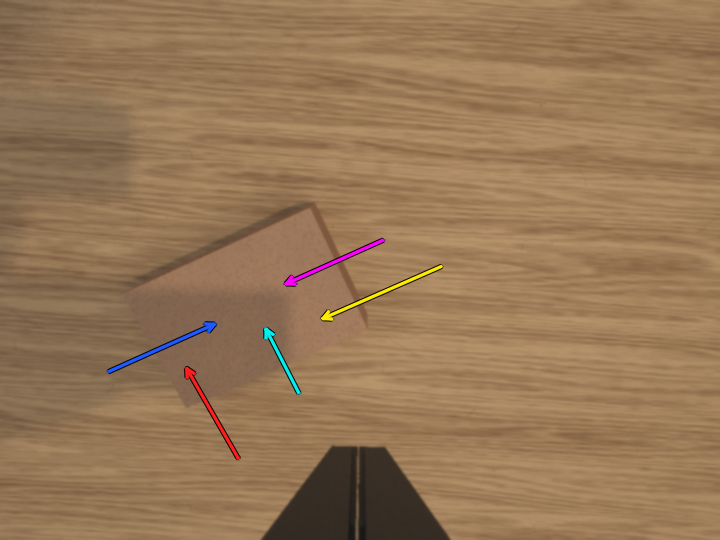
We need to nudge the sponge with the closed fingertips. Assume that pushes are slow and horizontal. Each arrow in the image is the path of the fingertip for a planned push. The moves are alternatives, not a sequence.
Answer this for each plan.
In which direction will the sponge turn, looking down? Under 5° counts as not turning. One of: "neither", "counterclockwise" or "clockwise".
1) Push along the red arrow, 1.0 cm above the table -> clockwise
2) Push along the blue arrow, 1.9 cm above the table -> neither
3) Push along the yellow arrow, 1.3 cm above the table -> clockwise
